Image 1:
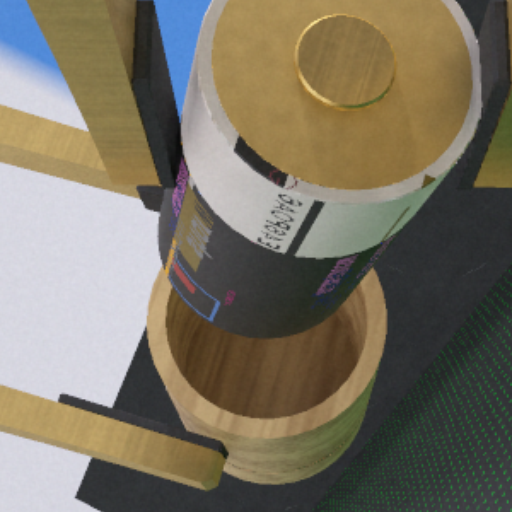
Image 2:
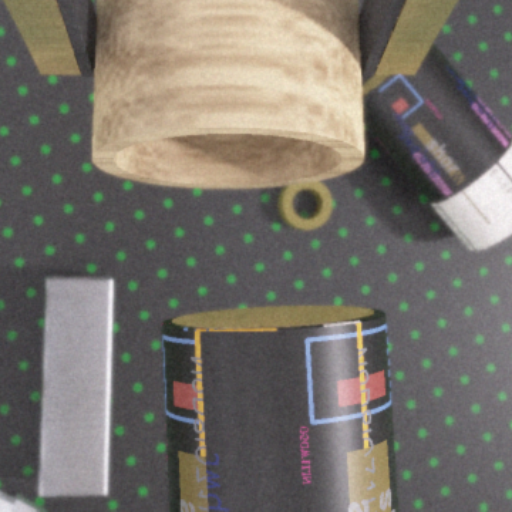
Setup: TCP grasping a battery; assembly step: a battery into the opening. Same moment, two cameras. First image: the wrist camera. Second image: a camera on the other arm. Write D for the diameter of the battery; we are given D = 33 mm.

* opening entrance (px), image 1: (266, 318)
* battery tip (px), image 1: (261, 237)
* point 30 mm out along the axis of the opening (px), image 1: (262, 267)
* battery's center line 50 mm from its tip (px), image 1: (324, 106)
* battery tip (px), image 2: (272, 315)
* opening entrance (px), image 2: (227, 162)
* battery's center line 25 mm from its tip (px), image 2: (282, 489)
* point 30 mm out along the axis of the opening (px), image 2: (228, 359)
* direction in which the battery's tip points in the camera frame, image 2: [-0.05, -0.99, 0.09]
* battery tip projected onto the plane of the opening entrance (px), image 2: (270, 158)
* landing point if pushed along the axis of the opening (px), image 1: (265, 280)
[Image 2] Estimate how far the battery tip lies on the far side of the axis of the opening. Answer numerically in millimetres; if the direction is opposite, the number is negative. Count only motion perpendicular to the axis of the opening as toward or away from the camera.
-2.0
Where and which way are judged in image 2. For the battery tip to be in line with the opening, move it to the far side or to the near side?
far side
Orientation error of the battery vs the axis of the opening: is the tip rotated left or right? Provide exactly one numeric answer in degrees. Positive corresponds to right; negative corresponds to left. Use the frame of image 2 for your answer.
-3
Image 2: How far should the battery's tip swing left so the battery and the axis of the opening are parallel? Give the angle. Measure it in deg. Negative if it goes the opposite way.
-3
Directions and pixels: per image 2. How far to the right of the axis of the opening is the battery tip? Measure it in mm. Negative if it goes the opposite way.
6.5
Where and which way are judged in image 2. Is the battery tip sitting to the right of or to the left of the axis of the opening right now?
right
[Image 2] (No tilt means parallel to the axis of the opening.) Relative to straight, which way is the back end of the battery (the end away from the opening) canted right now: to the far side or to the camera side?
Far side
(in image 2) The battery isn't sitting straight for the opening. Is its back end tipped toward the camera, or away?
Away
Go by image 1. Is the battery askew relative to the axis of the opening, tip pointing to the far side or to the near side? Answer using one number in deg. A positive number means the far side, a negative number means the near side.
1
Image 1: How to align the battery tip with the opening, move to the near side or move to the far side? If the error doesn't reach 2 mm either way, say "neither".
near side
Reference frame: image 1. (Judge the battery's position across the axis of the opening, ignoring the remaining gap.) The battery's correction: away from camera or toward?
Toward the camera.
